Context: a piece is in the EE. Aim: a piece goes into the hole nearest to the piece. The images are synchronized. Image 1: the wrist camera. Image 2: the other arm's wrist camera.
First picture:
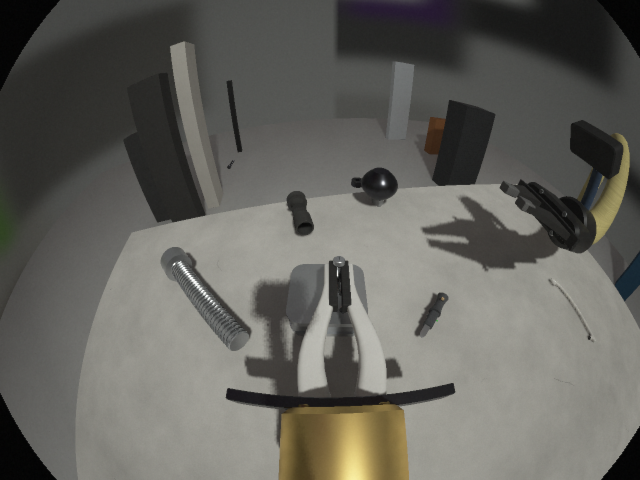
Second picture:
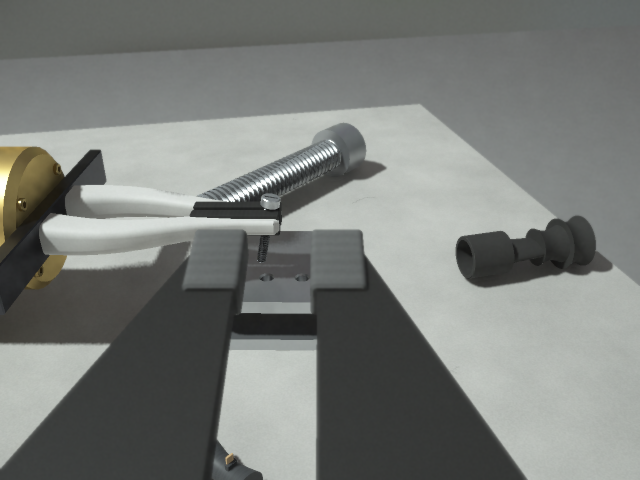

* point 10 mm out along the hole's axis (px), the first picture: (343,285)
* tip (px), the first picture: (337,290)
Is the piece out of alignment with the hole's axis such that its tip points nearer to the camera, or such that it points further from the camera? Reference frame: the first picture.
nearer
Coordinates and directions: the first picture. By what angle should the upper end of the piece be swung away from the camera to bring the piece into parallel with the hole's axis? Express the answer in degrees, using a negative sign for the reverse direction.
-10
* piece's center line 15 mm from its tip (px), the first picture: (338,275)
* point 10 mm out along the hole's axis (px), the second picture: (265,256)
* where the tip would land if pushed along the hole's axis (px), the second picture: (262,272)
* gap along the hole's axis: 5.9 mm
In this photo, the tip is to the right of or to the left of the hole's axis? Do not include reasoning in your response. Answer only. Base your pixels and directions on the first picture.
left
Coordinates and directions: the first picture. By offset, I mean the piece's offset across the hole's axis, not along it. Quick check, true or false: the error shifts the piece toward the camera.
True
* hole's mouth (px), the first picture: (342,292)
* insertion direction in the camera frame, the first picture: [0.00, 0.73, 0.69]
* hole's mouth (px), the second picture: (266,277)
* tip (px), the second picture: (261,260)
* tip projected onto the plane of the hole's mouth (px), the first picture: (337,295)
